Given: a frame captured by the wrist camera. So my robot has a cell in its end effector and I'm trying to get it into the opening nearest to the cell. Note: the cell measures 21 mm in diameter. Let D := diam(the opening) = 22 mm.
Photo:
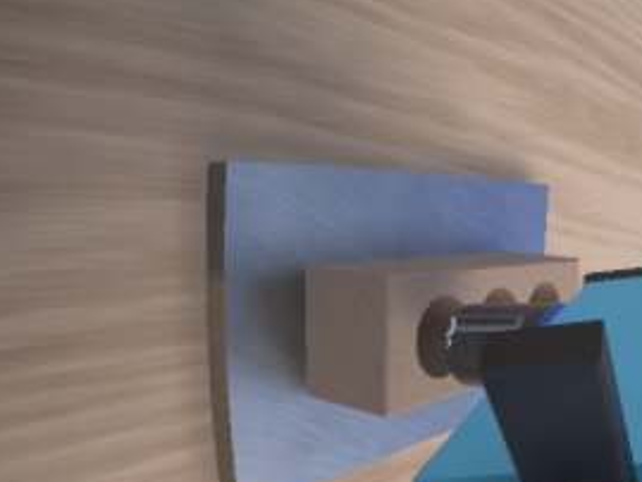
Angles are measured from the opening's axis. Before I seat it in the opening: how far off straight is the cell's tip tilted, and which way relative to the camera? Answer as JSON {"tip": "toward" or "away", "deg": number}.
{"tip": "away", "deg": 6}

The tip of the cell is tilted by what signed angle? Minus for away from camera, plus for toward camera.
-6°

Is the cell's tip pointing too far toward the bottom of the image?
Yes
